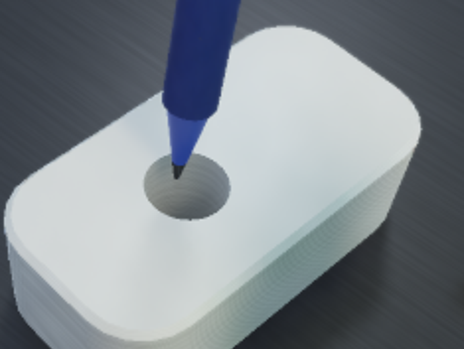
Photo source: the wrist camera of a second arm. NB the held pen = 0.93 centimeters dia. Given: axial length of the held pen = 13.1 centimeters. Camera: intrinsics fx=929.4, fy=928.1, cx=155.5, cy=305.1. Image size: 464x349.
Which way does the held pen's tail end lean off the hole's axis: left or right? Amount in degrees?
3.0° right

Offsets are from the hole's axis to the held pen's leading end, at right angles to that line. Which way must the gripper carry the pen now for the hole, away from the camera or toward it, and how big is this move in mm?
Toward the camera, 1 mm.

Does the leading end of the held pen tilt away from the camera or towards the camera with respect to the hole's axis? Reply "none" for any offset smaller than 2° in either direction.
towards

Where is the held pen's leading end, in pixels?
[176, 177]

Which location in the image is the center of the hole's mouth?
[187, 185]

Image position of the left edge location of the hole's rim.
[143, 180]

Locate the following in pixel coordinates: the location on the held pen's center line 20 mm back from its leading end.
[192, 88]

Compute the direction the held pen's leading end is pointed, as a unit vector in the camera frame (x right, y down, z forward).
[-0.11, 0.61, 0.78]

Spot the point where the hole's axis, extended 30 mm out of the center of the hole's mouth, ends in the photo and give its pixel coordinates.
[202, 56]

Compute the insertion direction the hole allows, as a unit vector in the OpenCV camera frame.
[-0.05, 0.53, 0.85]

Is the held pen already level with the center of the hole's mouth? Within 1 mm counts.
yes

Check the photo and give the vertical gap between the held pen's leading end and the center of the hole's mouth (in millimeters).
0

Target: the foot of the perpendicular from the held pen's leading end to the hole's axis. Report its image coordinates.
[187, 184]

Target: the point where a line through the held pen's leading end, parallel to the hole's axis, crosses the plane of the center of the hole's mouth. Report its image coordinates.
[176, 178]

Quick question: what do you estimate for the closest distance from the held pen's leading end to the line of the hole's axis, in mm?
2
